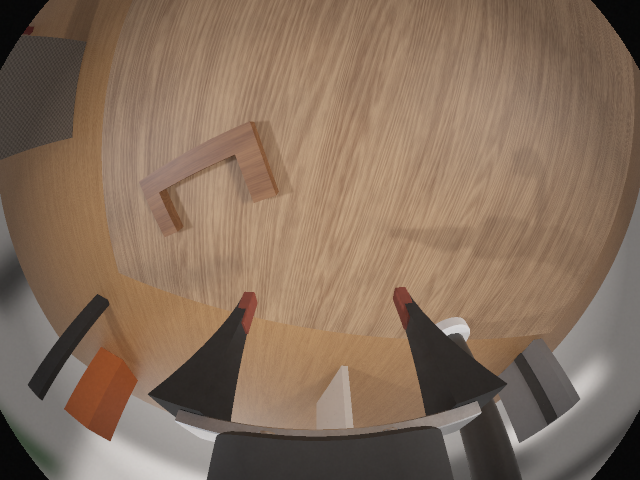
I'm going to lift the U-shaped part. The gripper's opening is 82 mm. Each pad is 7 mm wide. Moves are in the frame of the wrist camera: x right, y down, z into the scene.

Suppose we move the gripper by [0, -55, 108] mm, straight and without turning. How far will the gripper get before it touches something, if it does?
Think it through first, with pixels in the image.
Path of the gripper's tip: [325, 297] to [322, 219]
Height above the table: 113 mm to -8 mm
After 114 mm, a finger hits the table at [368, 217].
Answer: About 114 mm
